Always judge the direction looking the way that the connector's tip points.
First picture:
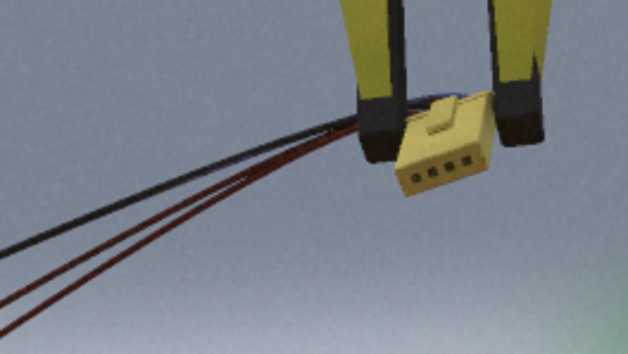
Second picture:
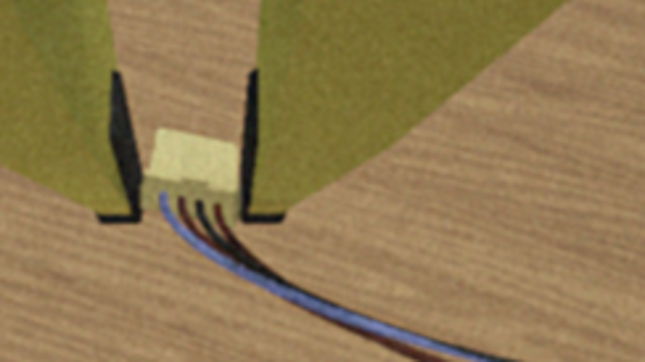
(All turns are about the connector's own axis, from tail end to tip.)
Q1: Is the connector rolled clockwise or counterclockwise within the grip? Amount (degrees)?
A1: clockwise, 12.8 deg
